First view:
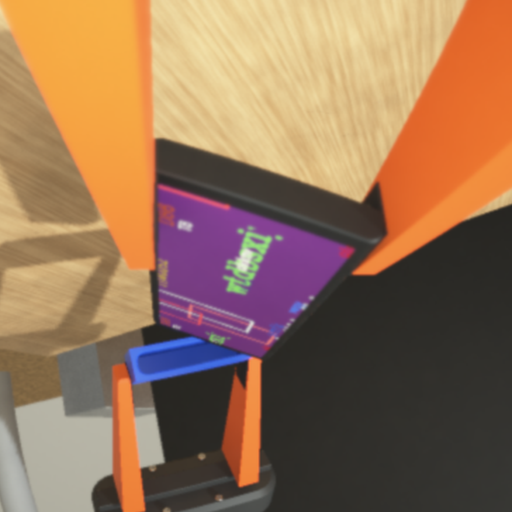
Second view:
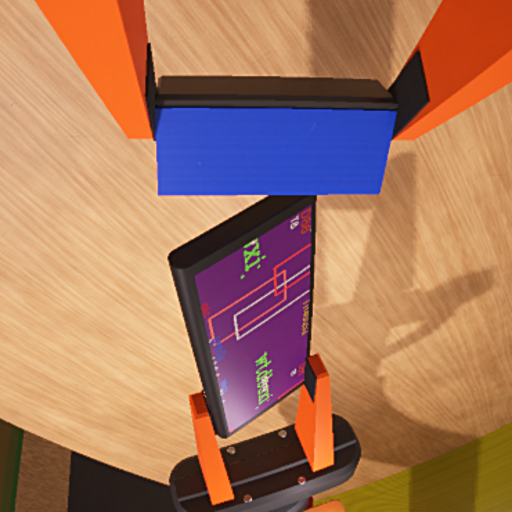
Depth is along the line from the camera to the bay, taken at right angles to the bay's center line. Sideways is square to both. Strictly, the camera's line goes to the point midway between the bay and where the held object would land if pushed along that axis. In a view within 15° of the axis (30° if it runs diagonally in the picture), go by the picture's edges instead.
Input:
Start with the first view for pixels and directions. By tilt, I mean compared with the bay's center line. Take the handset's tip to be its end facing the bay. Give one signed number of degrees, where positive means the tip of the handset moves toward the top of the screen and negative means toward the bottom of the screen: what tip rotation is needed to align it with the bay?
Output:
9
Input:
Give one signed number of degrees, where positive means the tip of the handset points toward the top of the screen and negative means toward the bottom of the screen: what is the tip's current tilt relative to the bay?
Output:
-9
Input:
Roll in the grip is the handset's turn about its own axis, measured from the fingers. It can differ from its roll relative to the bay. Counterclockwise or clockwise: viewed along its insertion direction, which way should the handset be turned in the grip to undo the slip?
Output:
It should be turned counterclockwise in the grip.
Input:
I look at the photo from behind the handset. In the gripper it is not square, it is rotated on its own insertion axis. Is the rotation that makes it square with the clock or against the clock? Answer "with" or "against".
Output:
against
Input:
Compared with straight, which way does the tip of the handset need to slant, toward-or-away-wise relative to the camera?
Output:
Toward the camera
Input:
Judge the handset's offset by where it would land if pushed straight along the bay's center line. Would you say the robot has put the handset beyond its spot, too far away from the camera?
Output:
Yes
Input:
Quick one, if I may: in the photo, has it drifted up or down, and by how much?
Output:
Up, 3.4 mm
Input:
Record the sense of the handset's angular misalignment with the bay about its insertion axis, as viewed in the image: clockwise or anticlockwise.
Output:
clockwise
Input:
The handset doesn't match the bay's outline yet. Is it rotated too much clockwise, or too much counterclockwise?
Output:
It's rotated too much clockwise.
